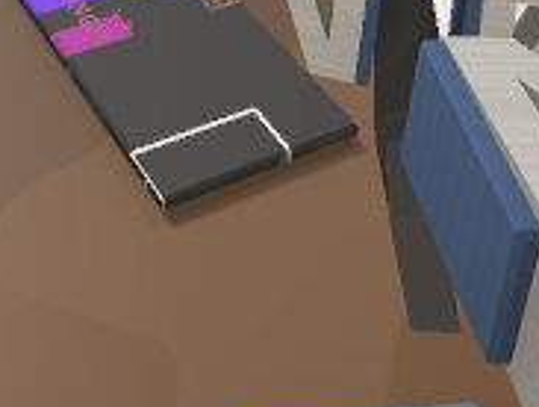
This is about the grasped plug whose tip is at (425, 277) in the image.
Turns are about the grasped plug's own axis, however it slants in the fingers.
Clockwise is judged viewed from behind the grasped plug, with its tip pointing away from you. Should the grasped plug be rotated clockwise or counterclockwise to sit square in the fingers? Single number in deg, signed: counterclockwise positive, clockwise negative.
18
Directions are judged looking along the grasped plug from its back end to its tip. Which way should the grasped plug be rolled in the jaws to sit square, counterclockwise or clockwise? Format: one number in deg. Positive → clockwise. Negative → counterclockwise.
-18
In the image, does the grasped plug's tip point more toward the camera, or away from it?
Toward
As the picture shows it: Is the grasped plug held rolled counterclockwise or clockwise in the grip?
Counterclockwise
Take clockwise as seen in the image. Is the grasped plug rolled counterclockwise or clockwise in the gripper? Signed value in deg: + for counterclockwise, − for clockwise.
18
